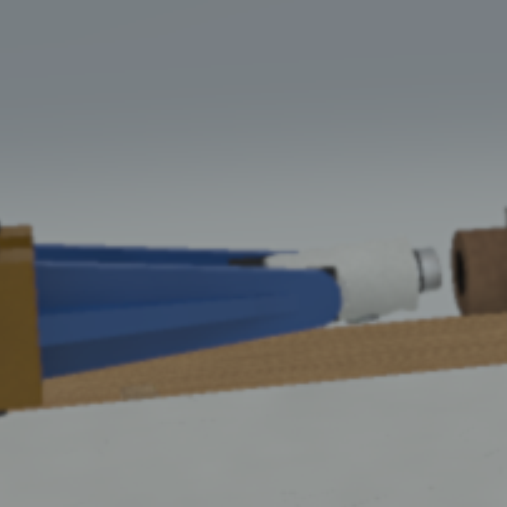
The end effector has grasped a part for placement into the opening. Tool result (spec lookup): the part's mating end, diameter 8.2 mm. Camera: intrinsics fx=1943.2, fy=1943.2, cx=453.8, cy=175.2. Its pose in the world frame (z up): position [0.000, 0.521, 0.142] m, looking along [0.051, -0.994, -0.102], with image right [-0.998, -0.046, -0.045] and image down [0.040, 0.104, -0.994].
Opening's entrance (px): (460, 273)
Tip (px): (436, 268)
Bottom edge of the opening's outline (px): (462, 297)
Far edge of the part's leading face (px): (431, 268)
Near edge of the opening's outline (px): (465, 272)
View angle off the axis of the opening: 78°
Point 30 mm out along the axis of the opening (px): (299, 285)
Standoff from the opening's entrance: 4 mm
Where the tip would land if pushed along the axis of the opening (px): (457, 266)
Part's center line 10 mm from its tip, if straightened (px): (383, 272)

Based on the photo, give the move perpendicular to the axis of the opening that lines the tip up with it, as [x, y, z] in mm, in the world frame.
[-0.6, 2.1, -0.9]

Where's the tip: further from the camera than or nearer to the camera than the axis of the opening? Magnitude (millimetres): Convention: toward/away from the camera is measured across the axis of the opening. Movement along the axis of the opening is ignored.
Hard to tell from this view: somewhere between 3 mm nearer and 7 mm further. I'd look again from closer, or from another side.

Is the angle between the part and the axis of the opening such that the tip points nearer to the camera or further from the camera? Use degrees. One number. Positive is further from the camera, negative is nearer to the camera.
1

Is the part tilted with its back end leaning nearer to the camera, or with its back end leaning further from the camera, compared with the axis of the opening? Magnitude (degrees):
1° nearer

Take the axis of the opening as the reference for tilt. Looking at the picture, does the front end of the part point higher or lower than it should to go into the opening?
higher

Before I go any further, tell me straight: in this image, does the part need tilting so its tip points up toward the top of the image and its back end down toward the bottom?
No

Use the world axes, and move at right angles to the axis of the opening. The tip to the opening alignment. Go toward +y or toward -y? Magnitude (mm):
2 mm +y

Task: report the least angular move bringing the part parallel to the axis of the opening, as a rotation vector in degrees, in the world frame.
[1, -4, -1]

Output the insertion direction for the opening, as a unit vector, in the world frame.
[-0.97, -0.26, 0.00]
